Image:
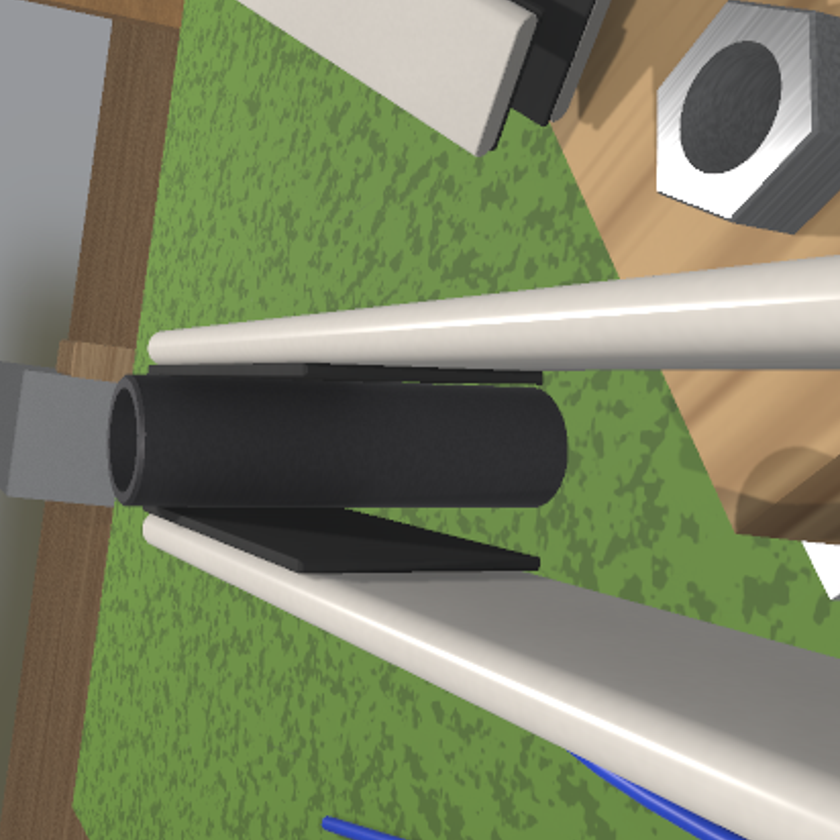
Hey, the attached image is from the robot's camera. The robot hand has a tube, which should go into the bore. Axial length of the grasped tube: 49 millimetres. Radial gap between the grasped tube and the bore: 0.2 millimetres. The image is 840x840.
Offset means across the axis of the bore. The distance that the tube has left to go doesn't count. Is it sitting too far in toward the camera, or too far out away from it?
Too far out away from it

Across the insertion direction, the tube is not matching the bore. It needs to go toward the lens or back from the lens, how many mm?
Toward the lens, 8 mm.

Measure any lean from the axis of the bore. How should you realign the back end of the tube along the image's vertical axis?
Tilt it up

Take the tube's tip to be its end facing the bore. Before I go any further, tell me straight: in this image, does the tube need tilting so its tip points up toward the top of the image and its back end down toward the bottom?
No

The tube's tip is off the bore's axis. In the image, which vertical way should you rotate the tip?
Down

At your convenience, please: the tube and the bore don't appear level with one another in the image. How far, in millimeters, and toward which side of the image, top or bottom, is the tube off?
Toward the bottom, 40 mm

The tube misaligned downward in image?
Yes

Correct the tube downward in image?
No
